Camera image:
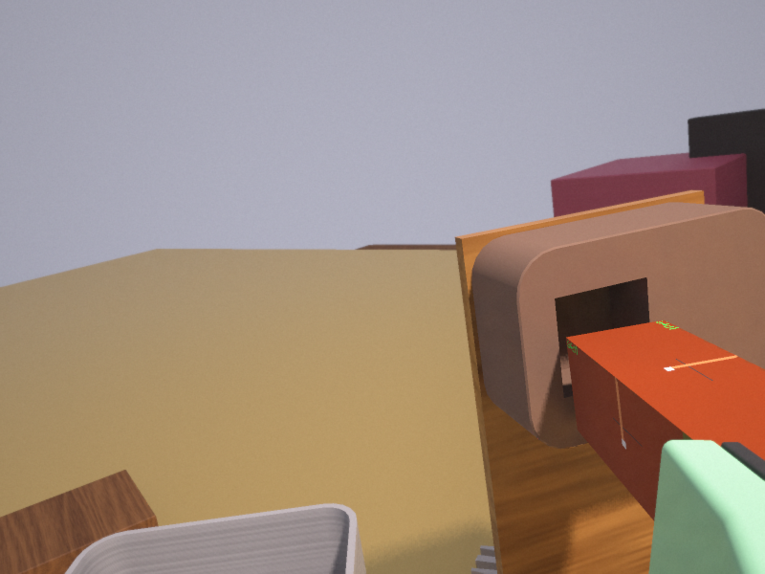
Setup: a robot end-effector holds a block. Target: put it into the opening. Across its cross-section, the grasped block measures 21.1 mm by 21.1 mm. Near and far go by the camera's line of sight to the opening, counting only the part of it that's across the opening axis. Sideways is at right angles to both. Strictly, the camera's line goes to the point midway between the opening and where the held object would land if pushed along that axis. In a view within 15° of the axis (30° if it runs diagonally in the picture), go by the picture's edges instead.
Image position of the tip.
[619, 375]

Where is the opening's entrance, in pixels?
[605, 337]

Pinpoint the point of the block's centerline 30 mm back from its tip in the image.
[690, 430]

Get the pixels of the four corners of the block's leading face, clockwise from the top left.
[565, 337], [663, 319], [672, 412], [577, 429]

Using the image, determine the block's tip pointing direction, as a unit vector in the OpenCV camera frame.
[-0.03, -0.18, 0.98]

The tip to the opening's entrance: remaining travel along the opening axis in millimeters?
5 mm

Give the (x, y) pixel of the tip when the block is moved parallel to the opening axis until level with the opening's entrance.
[606, 368]

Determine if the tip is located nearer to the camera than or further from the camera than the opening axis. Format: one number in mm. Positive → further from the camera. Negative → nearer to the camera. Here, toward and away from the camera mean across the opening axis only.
4

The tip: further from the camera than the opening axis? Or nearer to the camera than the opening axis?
further

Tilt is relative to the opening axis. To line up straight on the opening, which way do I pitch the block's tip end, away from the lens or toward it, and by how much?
Toward the lens, 12°

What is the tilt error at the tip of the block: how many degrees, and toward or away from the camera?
12° away from the camera

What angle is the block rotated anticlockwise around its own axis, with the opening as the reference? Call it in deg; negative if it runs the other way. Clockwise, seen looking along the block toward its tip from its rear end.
1

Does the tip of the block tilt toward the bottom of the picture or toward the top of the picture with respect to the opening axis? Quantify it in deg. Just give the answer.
up, 5°

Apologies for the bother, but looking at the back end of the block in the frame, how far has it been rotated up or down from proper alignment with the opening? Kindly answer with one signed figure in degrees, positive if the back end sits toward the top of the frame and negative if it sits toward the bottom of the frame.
-5°
